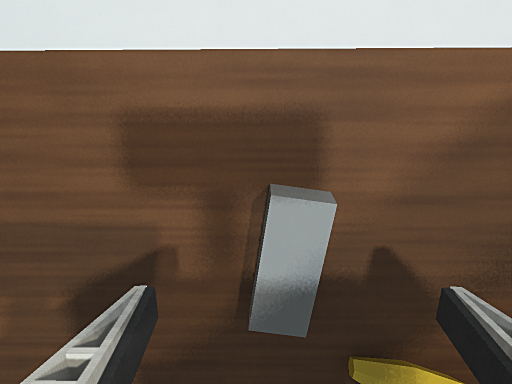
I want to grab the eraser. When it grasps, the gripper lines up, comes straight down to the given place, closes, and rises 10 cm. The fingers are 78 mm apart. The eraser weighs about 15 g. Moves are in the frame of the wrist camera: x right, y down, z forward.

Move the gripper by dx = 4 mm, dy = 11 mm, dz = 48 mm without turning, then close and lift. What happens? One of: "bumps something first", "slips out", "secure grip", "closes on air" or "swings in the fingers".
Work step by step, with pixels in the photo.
Open fingertips: (198, 293) and (387, 293)
Their height above the table: 8 mm
Way in: clear.
The fingers overlap it by 5 mm from their tips.
Width at the pads: 24 mm
Once gripped, the pads press on it head-on.
Weight: about 15 g
Center of mass: (288, 262), 14 mm horizontally from the middle of where it's gripped
The pads can hold that.
Answer: secure grip
